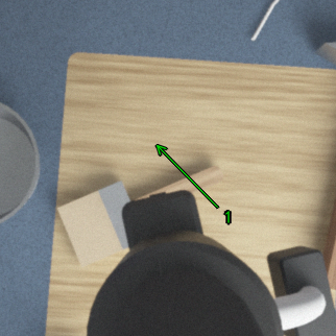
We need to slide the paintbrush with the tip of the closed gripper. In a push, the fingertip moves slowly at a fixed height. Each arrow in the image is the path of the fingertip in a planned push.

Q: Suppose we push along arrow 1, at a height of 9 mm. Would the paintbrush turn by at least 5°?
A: Yes
